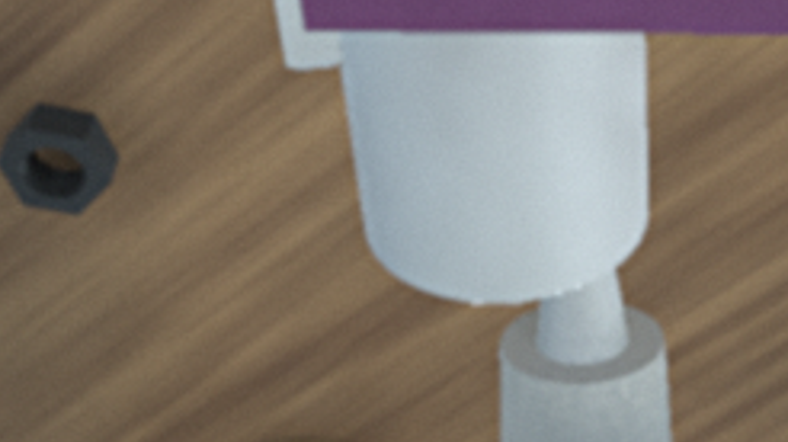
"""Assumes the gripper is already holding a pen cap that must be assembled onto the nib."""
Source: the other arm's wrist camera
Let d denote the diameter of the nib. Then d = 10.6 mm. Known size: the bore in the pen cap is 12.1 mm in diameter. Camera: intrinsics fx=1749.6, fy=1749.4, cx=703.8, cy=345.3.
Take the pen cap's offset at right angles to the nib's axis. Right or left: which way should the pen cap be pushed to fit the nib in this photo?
It should be pushed to the right.
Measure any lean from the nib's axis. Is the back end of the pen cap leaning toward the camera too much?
Yes
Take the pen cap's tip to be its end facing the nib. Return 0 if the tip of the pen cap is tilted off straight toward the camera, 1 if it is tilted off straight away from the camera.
1
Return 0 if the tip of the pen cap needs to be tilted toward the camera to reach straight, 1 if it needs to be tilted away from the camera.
0
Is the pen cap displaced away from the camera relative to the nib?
No
